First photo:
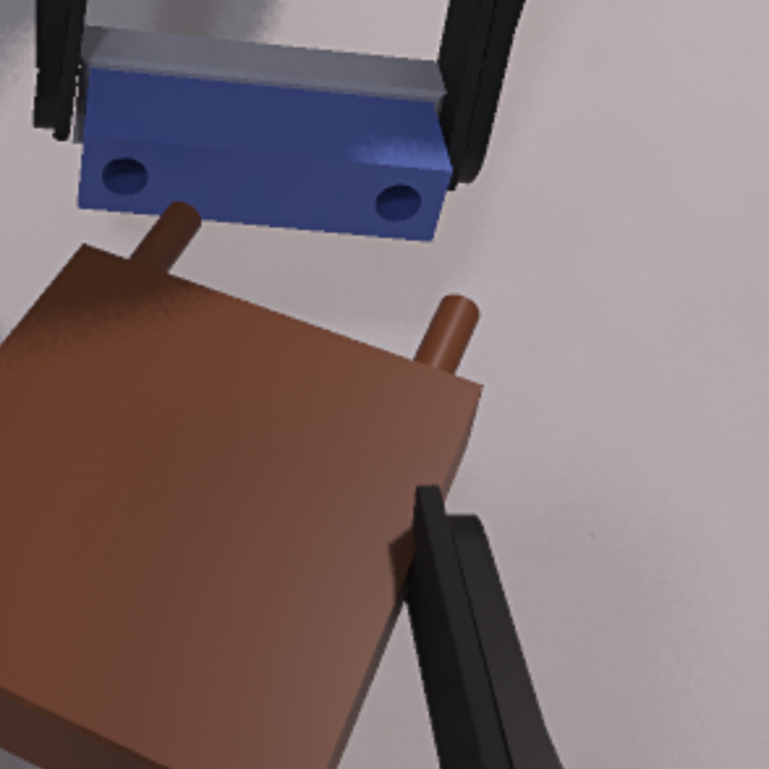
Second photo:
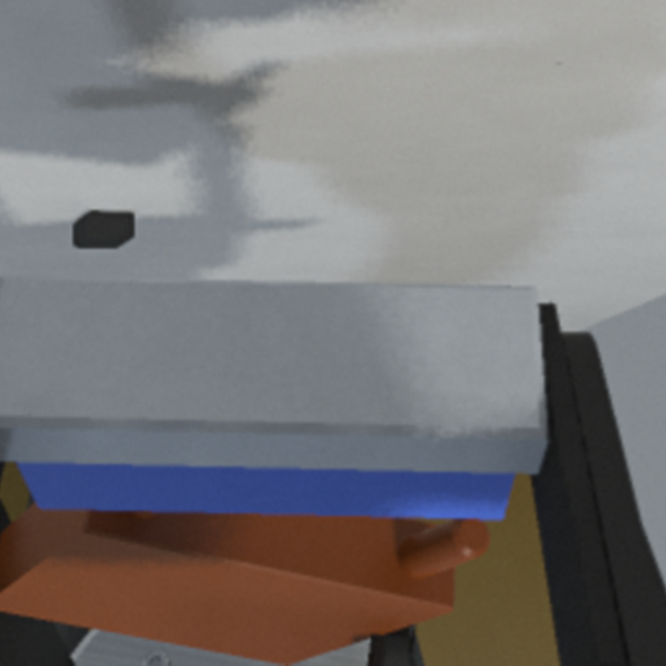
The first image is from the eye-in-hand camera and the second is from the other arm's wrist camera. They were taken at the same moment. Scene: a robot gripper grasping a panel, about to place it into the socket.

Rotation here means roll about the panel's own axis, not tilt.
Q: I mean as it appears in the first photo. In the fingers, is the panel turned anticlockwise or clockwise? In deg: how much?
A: clockwise, 4°
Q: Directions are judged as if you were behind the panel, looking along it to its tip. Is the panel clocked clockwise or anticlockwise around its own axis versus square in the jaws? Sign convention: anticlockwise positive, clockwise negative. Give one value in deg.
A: -4
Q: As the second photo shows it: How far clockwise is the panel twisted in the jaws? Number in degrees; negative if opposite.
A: -4
